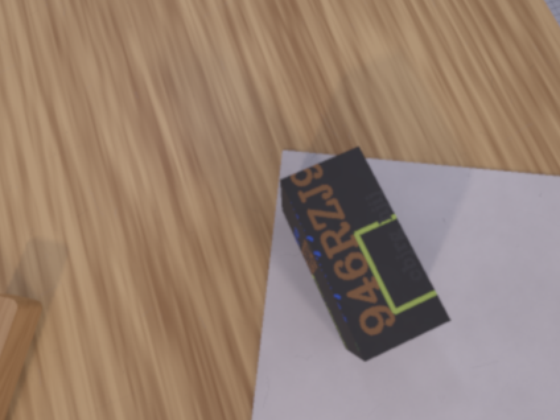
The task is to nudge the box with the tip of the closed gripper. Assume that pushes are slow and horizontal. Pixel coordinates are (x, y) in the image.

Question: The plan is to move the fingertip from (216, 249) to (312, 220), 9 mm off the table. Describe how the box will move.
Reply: It slides, and turns clockwise by about 20° (seen from above).
